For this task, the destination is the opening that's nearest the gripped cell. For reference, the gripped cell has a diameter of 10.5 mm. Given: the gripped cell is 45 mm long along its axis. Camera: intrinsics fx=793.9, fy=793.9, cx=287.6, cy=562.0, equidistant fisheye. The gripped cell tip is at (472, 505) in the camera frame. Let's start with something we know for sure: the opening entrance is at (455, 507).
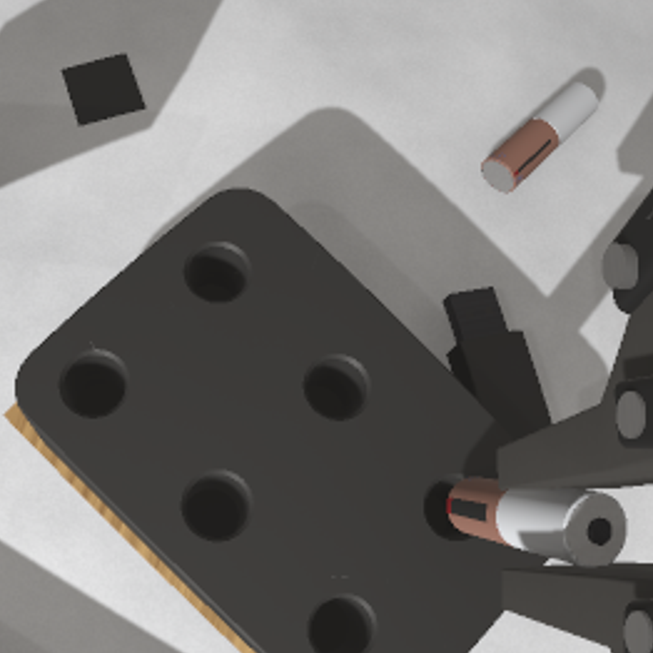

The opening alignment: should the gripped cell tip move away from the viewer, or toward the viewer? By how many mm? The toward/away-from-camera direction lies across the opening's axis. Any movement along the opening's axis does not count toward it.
toward, 2 mm
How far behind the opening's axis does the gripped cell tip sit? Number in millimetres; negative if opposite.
+2
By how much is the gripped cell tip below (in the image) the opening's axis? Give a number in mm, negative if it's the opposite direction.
+1
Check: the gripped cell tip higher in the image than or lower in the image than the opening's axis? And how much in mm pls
lower, 1 mm
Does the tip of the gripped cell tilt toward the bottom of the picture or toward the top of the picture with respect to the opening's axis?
up
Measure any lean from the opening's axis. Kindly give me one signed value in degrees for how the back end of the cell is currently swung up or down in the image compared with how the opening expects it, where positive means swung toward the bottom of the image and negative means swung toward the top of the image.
+11°
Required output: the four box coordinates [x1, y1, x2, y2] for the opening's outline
[427, 477, 483, 537]
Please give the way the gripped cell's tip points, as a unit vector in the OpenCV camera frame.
[-0.17, -0.14, 0.97]
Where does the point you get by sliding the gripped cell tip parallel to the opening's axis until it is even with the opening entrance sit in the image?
(463, 508)
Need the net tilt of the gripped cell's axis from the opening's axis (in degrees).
11°
